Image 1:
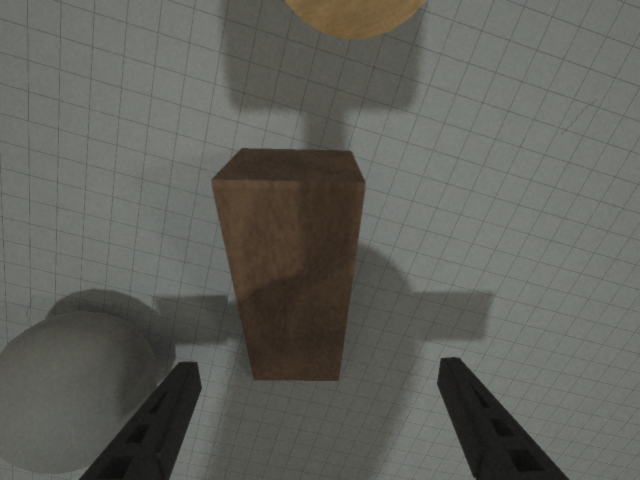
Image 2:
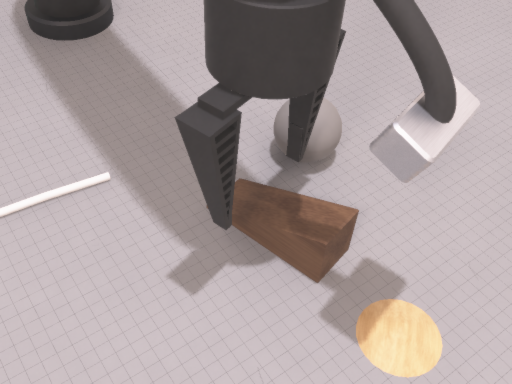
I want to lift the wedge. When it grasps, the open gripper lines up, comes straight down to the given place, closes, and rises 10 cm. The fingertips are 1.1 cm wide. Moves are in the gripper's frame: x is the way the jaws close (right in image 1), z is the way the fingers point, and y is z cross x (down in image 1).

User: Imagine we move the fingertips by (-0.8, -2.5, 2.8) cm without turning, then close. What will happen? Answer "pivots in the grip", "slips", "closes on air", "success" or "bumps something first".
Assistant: success
